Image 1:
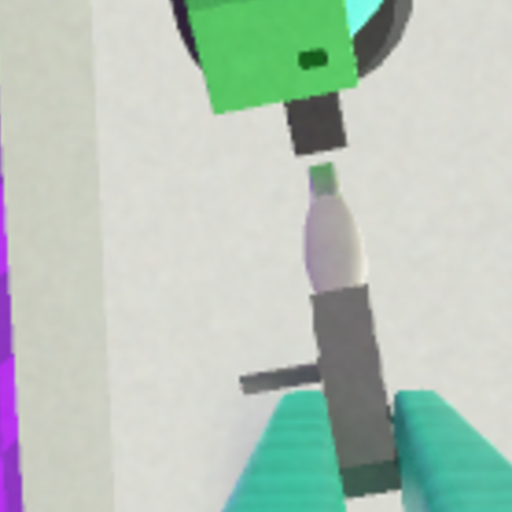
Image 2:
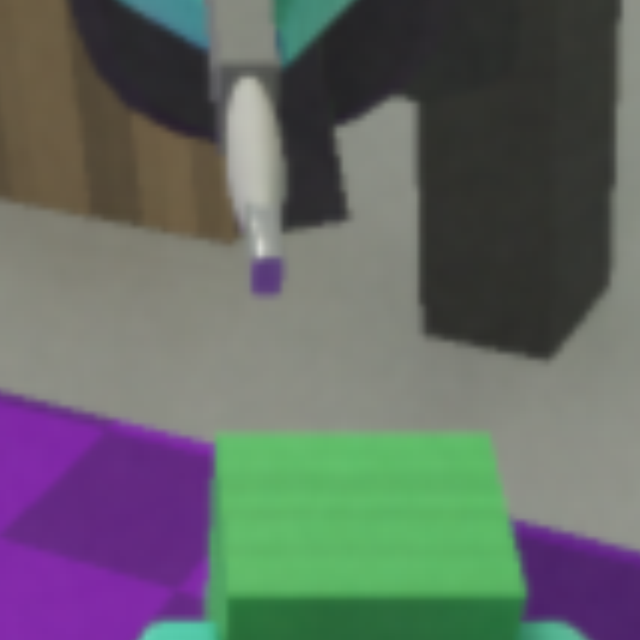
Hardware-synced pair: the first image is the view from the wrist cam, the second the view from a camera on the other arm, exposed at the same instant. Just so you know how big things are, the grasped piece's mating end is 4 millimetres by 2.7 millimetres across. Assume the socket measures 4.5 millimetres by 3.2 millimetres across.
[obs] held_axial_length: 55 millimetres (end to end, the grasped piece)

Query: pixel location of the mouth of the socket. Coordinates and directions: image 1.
(312, 59)

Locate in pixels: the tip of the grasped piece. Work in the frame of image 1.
(322, 171)

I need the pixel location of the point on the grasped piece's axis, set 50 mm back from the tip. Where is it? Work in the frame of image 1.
(362, 441)

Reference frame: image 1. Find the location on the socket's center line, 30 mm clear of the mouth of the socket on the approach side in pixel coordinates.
(330, 173)

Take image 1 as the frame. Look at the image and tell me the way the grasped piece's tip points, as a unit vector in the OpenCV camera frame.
[-0.02, -0.67, 0.74]

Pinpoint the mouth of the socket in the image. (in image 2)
(305, 499)

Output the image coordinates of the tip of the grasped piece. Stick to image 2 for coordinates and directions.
(267, 276)

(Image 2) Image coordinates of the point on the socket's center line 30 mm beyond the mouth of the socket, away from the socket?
(276, 252)

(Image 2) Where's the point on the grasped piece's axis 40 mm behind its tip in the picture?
(239, 29)

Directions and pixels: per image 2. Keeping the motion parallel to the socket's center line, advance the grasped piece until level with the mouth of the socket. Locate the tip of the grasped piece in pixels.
(293, 510)

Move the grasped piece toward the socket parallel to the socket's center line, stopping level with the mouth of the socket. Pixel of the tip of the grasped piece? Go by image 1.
(306, 64)

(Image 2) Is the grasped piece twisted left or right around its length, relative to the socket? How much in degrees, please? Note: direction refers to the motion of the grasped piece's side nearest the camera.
Hard to tell from this view: probably between 20 degrees left and 14 degrees right. I'd look again from closer, or from another side.

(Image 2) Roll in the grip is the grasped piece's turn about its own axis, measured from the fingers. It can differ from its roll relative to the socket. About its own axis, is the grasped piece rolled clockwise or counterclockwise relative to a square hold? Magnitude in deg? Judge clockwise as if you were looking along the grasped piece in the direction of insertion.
Hard to tell from this view: probably between 16 degrees clockwise and 18 degrees counterclockwise. A closer look or another angle would help.

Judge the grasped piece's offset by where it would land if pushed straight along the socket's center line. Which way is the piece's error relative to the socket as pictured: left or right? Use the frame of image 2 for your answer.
Left

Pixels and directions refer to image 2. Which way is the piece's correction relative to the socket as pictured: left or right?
Right

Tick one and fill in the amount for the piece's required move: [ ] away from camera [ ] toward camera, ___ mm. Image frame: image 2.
Toward camera, 0.9 mm

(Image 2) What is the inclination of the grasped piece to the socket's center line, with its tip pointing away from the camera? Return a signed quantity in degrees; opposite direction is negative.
0
